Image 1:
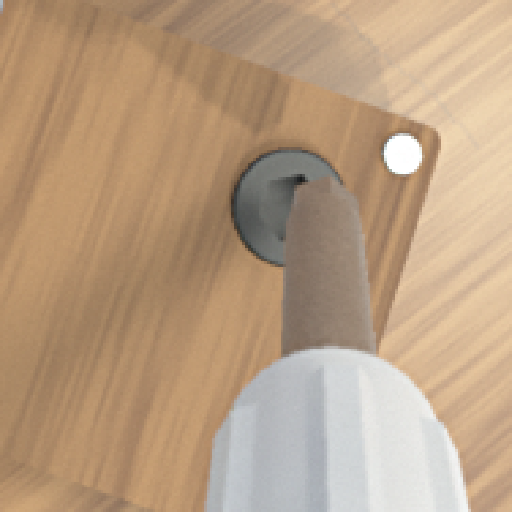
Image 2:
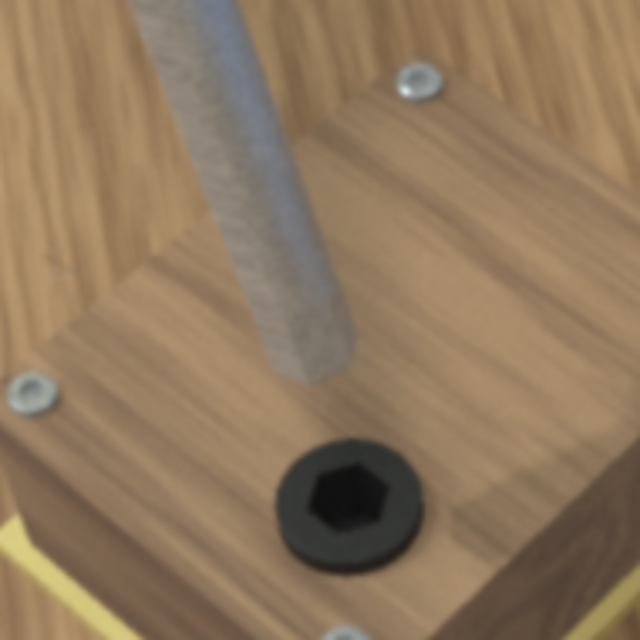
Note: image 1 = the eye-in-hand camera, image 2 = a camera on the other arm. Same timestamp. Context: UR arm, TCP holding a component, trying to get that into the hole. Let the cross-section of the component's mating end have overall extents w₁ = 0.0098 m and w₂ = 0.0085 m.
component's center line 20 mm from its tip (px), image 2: [265, 216]
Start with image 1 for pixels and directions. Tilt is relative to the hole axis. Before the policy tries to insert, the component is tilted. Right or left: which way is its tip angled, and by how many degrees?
Right, 7 degrees
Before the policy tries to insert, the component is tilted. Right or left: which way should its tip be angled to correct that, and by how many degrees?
Left, 7 degrees
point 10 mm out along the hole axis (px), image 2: [341, 450]
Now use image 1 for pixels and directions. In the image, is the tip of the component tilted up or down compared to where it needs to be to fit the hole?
up
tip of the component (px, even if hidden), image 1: [323, 209]
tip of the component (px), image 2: [318, 358]
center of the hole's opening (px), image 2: [348, 497]
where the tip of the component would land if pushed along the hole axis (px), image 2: [342, 503]
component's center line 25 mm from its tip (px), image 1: [325, 266]
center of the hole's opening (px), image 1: [291, 207]
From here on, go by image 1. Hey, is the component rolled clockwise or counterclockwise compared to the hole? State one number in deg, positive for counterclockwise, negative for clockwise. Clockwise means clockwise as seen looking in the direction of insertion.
8
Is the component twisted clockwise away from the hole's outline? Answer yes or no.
No
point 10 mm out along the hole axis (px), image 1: [299, 207]
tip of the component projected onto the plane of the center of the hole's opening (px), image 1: [298, 209]
